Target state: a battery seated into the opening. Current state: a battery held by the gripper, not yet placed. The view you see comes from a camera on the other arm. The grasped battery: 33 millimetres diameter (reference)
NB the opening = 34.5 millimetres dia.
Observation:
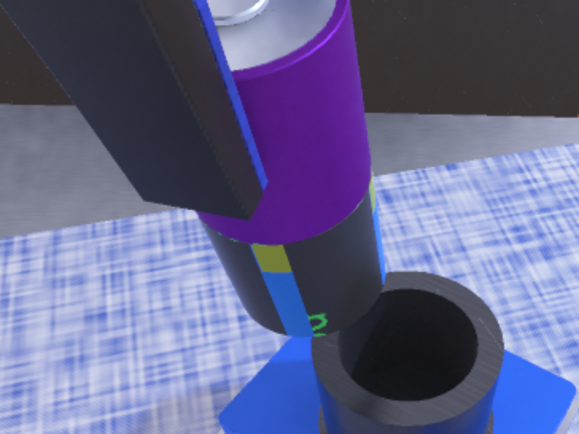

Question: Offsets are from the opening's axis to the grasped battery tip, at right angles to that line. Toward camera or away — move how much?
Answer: 6.8 mm toward the camera.

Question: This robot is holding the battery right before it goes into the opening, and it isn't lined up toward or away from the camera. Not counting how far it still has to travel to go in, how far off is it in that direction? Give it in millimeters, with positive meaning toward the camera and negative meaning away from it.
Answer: -6.8 mm

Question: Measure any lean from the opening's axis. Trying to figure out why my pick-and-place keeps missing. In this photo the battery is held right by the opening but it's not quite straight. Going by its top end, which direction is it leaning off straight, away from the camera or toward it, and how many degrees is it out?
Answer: Toward the camera, 5.3°

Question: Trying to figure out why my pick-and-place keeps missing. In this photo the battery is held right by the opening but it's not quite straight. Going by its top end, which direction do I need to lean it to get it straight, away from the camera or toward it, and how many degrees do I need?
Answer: Away from the camera, 5.3°

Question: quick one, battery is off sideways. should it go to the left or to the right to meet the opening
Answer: to the right

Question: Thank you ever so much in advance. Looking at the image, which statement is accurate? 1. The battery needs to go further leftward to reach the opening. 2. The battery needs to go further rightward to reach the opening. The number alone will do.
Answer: 2

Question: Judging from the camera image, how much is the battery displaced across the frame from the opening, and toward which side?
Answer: 21.1 mm toward the left

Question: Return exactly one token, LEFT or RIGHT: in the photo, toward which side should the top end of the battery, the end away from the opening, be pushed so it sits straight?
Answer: RIGHT
